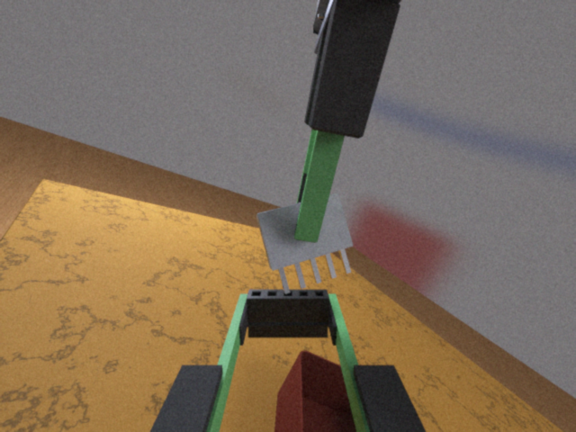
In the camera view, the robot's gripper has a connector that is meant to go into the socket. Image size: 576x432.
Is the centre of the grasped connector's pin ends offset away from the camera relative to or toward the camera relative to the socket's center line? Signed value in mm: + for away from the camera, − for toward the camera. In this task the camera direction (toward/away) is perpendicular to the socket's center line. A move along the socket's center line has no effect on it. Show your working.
Leading end at [318, 282], socket at [288, 293]
Gap along the axis ≈ 8.0 mm
Pushed straight in, it lands at [318, 297]
Its miss has a component of 2.8 px toward the camera
Scale that way ≈ 1.08 px/mm
Offset = 2.8 / 1.08 = 2.6 mm
=> -2.6

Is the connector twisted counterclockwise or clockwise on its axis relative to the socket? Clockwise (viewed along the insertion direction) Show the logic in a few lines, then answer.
Across its leading end, its midline runs from [284, 293] to [350, 271]
Matched to the socket, that would run from [284, 291] to [352, 273]
So it's rolled about 13° counterclockwise
=> counterclockwise

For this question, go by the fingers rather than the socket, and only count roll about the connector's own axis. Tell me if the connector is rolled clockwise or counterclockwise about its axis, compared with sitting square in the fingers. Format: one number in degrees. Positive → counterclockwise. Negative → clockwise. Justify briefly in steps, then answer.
Across its leading end, its midline runs from [284, 293] to [350, 271]
Square in the fingers, that would run from [284, 290] to [353, 274]
So it's rolled about 19° counterclockwise
=> 19

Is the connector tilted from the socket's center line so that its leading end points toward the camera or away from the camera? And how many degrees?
toward, 15°

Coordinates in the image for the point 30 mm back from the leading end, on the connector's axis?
[302, 222]

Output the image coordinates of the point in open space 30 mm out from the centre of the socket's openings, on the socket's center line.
[288, 236]

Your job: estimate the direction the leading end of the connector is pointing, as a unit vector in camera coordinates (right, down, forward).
[0.26, 0.96, -0.05]

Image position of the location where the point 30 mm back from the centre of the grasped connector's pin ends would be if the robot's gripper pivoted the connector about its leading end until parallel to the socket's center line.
[320, 222]
